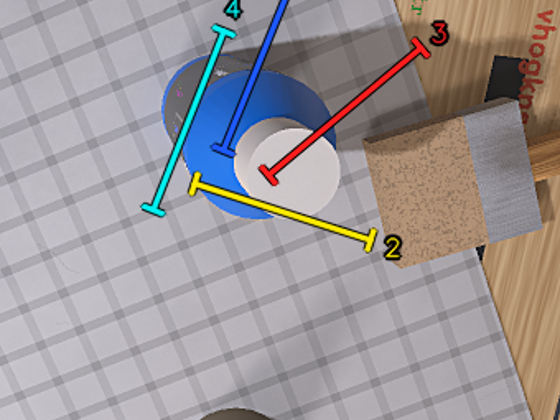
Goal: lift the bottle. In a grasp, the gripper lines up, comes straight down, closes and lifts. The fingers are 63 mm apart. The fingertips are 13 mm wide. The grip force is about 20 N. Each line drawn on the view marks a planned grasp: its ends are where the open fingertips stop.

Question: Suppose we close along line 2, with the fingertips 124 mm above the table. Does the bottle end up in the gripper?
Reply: No
